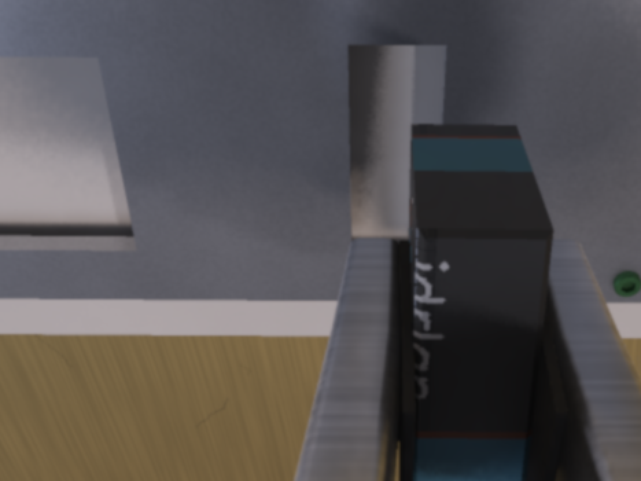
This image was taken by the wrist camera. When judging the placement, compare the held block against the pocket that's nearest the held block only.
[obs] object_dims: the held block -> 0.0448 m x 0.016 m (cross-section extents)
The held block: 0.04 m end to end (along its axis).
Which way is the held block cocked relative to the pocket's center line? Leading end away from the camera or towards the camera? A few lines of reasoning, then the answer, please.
Leading end at (456, 255)
30 mm back along its center line: (469, 351)
If it were straight, that would be at (468, 381)
The difference has a component of 27.7 px towards the camera
At about 5.29 px/mm, that's 27.7 / 5.29 = 5.2 mm
Its tail end leans asin(5.2 / 30) = 10° that way, so its leading end points away from the camera
Final answer: away
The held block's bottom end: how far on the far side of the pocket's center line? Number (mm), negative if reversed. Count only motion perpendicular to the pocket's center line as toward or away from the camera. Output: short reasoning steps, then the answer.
Leading end at (456, 255), pocket at (395, 163)
Gap along the axis ≈ 25.7 mm
Pushed straight in, it lands at (448, 173)
Its miss has a component of 13.3 px away from the camera
Scale that way ≈ 4.72 px/mm
Offset = 13.3 / 4.72 = 2.8 mm
Final answer: 2.8
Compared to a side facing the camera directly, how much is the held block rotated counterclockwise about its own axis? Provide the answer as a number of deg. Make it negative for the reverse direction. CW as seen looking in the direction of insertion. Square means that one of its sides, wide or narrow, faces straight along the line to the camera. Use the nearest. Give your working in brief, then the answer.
Across its leading end, its midline runs from (413, 254) to (499, 255)
Square to the camera, that would run from (413, 261) to (499, 249)
So it's rolled about 10° clockwise
Final answer: -10
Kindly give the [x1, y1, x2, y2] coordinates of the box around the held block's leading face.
[410, 127, 509, 366]
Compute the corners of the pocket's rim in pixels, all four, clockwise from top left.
(347, 44), (446, 45), (434, 263), (351, 263)
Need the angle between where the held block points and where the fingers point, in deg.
10°
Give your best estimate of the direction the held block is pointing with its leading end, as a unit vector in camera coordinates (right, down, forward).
[0.00, -0.51, 0.86]
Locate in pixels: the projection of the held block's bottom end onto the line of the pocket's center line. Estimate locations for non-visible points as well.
(396, 245)
